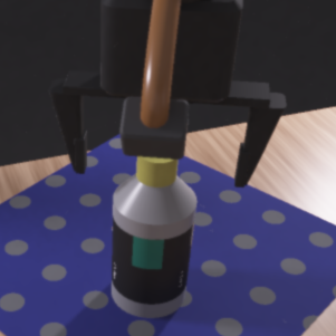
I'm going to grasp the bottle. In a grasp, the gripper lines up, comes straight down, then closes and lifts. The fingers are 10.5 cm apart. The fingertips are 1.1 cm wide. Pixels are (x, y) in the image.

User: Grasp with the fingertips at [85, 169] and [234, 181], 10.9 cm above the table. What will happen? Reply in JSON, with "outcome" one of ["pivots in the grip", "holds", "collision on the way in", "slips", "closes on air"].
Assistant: {"outcome": "holds"}
